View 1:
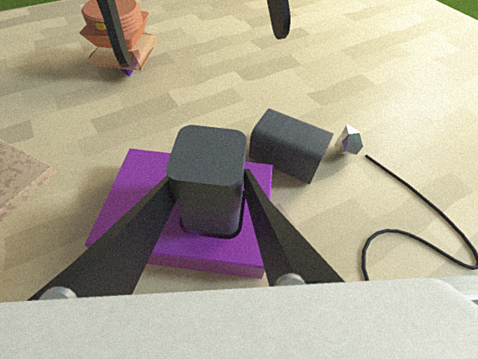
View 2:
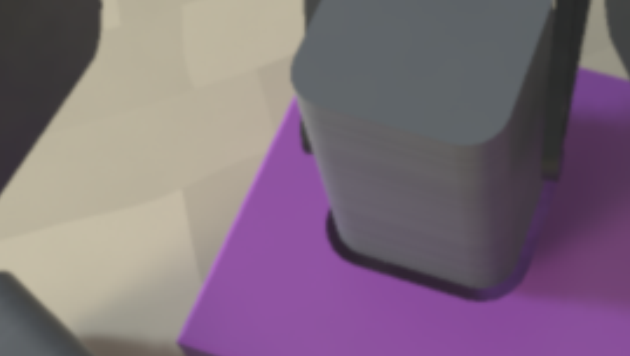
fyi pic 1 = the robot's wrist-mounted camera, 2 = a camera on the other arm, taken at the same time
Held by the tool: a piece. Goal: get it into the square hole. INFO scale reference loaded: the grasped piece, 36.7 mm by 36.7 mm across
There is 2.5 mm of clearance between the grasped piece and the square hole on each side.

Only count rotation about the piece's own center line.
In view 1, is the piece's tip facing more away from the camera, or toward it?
Away
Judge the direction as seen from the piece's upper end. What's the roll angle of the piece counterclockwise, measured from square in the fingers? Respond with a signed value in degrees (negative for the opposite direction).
-10
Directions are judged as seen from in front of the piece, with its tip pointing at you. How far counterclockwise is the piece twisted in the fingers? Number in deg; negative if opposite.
10
